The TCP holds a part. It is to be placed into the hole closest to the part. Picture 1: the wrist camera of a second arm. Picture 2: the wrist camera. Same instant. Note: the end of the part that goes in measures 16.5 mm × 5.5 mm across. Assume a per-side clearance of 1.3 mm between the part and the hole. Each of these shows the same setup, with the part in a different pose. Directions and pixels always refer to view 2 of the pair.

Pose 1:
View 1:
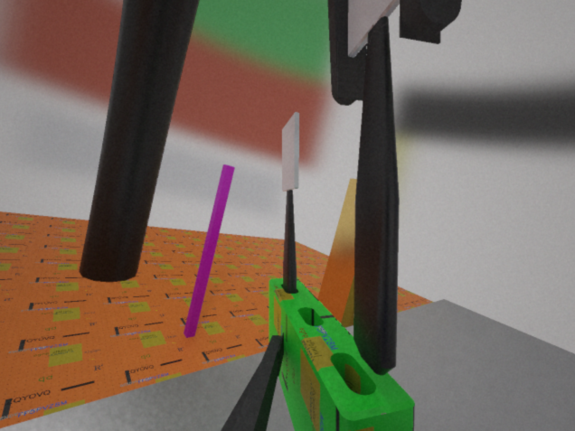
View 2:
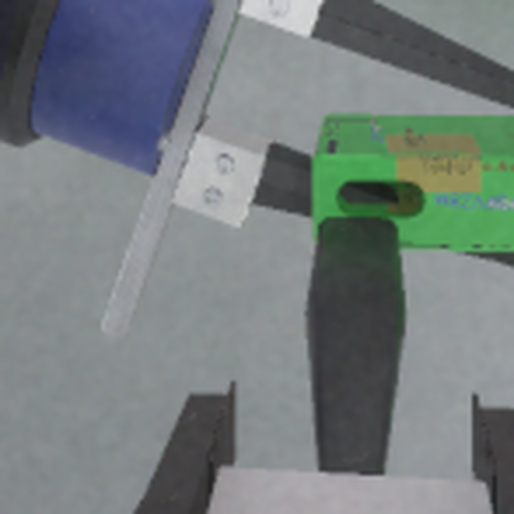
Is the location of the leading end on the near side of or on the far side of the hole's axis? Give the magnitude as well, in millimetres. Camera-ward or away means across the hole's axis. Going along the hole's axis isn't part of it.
far side, 4 mm
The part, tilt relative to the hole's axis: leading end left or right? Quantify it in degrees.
0°
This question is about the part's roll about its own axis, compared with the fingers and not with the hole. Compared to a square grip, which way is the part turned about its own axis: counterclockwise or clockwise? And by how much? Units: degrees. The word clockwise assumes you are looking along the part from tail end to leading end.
0°
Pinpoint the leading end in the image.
[358, 224]
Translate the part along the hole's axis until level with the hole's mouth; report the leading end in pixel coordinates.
[358, 217]

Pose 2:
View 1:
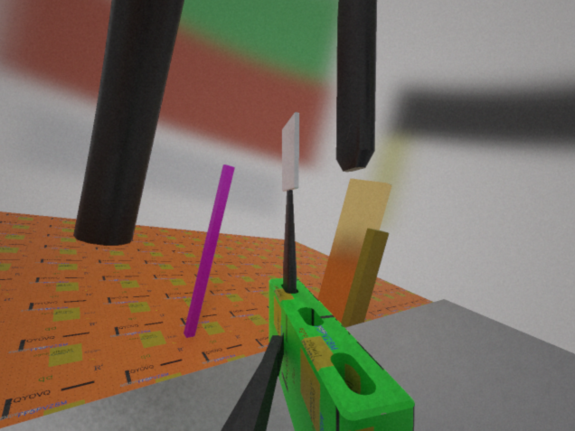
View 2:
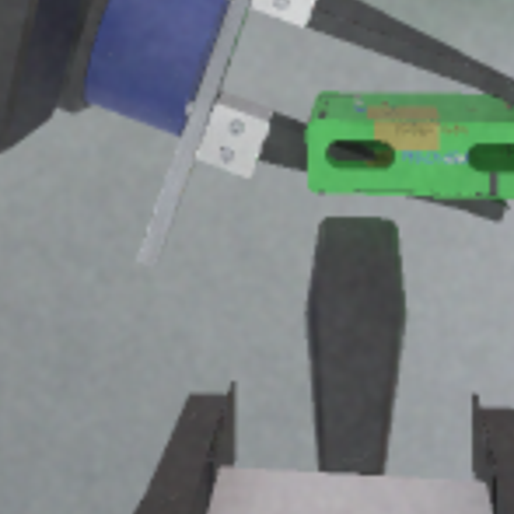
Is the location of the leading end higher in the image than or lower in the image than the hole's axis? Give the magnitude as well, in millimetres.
0 mm
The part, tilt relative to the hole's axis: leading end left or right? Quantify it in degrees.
0°
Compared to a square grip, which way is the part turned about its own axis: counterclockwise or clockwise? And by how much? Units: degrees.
0°
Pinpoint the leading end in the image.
[358, 224]
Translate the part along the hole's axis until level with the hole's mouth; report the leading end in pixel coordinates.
[360, 154]

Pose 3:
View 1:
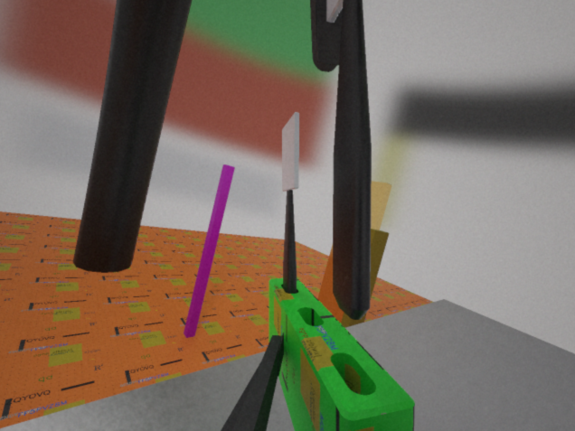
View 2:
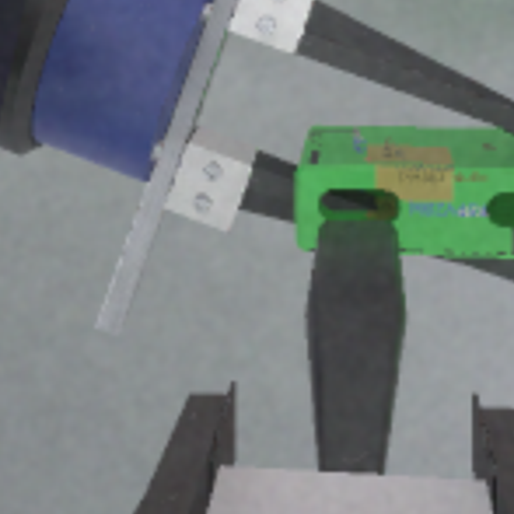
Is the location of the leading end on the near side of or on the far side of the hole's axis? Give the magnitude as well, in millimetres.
near side, 1 mm
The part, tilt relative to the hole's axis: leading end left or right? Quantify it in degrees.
0°
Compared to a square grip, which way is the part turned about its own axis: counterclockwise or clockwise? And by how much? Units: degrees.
0°
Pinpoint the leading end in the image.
[358, 227]
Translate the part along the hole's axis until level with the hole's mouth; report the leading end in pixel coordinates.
[359, 202]

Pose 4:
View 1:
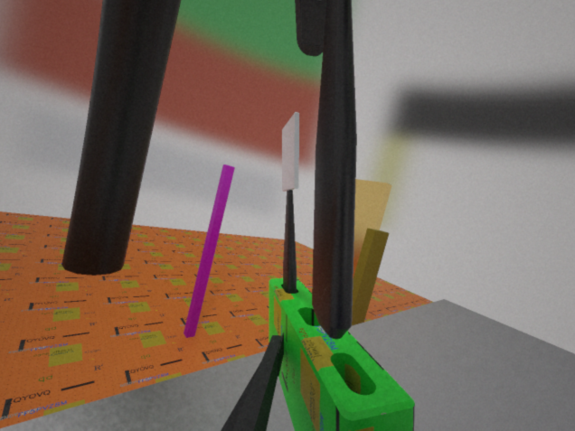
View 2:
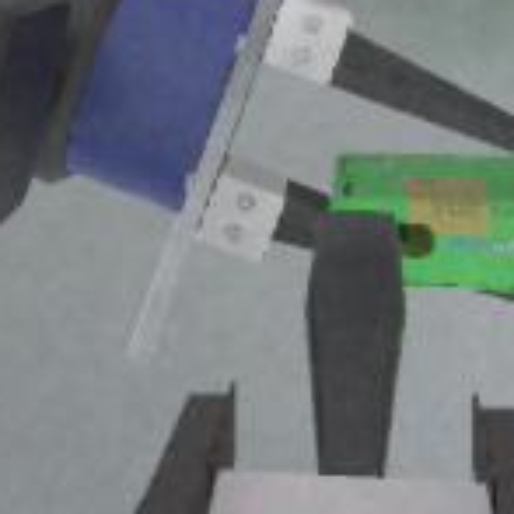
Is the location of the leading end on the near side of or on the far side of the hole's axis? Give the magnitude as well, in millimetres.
near side, 11 mm
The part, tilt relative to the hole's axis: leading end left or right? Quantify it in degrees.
0°
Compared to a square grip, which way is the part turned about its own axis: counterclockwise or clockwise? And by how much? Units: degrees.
0°
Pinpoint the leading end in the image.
[357, 217]
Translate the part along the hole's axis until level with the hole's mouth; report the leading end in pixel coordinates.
[358, 192]

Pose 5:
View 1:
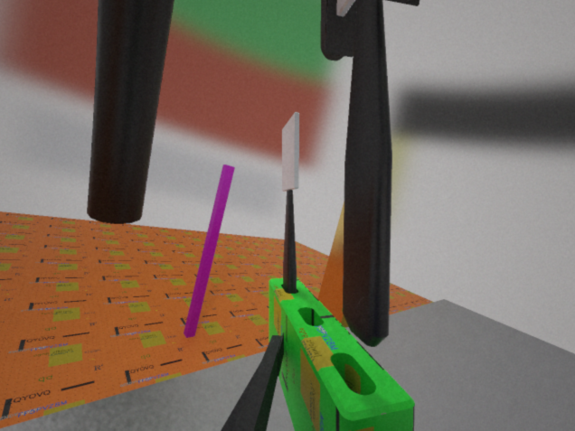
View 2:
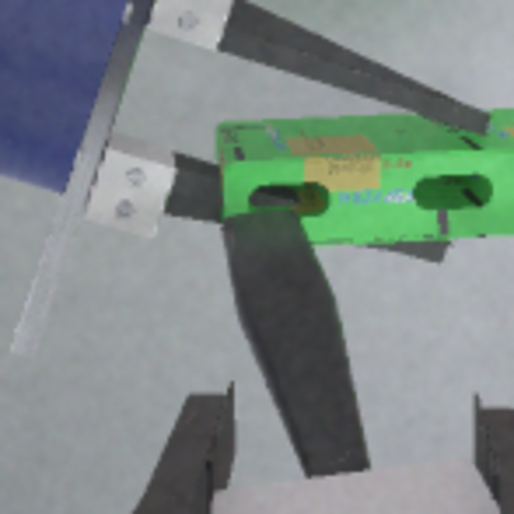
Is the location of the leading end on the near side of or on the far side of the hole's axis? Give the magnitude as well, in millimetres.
near side, 4 mm
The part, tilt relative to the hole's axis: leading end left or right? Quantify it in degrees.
0°
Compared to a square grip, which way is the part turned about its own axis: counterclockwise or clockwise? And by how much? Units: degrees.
counterclockwise, 4°
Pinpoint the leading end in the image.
[258, 218]
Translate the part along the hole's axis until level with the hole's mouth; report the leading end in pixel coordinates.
[252, 197]

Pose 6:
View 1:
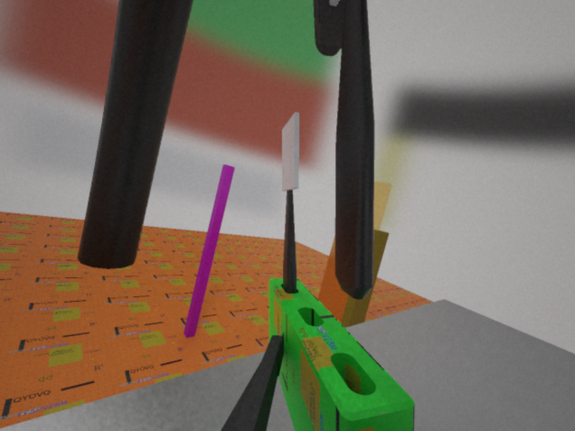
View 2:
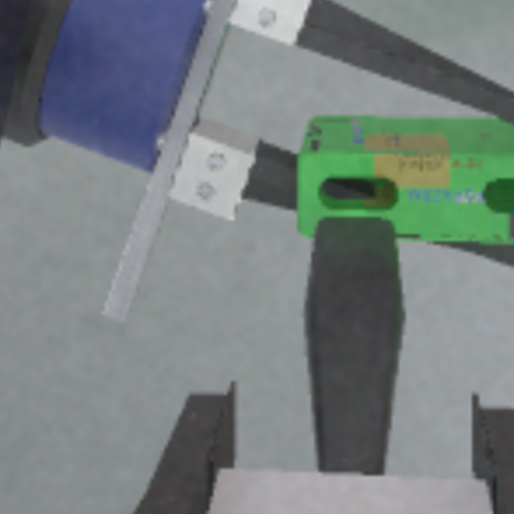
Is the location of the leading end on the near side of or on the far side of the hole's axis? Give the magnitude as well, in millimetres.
0 mm
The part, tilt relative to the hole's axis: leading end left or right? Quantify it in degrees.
0°
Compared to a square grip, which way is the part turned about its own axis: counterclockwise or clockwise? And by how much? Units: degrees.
0°
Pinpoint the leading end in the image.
[355, 224]
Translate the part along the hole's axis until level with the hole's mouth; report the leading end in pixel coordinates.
[356, 192]
